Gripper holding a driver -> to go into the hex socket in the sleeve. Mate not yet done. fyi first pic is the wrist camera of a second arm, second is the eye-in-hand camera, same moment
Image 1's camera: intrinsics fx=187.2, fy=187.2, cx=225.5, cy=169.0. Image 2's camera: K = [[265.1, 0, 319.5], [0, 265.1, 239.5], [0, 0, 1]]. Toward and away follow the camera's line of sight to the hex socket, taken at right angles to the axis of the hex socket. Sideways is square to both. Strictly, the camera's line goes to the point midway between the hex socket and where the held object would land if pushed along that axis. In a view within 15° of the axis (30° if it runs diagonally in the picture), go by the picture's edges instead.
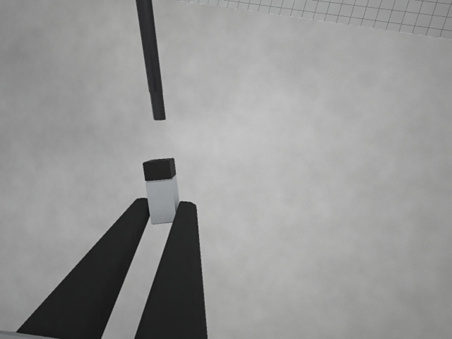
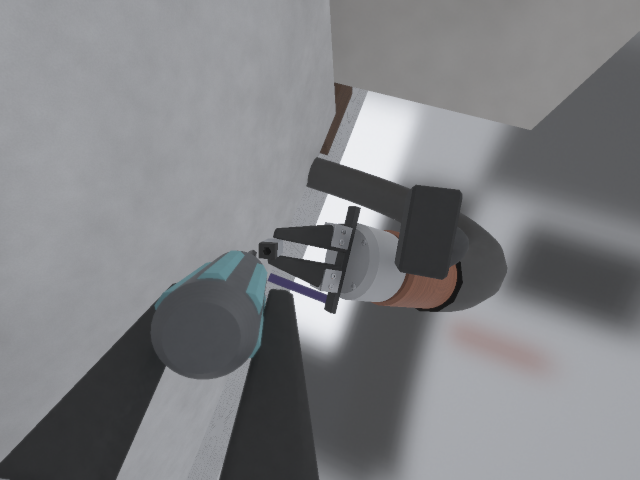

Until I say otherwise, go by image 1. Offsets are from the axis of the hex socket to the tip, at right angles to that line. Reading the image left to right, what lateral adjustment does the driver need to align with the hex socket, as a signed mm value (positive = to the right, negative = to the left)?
-2 mm
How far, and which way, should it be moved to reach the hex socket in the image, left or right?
2 mm left
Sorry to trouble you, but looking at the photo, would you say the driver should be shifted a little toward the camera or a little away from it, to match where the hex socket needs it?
toward
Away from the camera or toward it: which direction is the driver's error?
Away from the camera.
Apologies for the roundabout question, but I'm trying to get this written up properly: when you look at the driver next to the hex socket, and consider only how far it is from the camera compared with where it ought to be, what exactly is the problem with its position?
It's too far from the camera
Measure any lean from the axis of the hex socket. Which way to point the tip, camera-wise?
Toward the camera.
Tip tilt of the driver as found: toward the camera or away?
As found, the tip is tilted 13° away from the camera.
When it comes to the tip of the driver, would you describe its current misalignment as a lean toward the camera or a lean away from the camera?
Away
